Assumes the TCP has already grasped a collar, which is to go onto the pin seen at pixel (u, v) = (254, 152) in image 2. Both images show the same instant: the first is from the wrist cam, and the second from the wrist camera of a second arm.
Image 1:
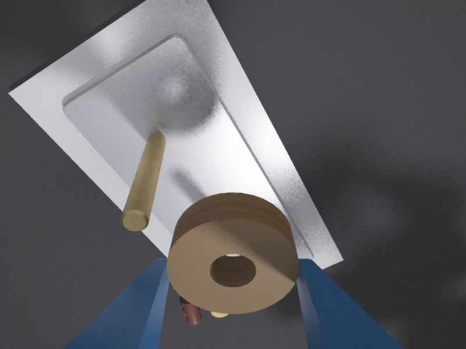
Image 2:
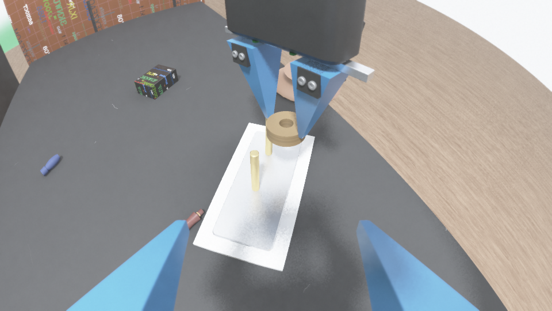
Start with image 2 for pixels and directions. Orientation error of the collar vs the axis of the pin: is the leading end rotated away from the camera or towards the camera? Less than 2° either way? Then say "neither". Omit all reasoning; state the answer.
Towards
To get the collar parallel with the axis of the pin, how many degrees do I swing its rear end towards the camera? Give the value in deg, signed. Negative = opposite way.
+4
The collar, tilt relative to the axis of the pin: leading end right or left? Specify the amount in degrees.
3° right
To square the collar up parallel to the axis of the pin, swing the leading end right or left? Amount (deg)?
3° left
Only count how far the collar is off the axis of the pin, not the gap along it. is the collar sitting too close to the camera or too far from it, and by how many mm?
too far from the camera, 23 mm
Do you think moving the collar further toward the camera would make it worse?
No
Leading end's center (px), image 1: (232, 241)
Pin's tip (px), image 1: (220, 311)
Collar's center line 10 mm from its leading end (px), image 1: (232, 266)
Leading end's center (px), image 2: (286, 133)
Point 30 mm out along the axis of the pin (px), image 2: (253, 126)
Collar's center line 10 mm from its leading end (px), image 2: (286, 124)
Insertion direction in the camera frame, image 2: [-0.03, 0.64, 0.77]
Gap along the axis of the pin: 2 mm
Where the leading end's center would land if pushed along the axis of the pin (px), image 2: (286, 134)
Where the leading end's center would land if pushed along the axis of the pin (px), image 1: (232, 237)
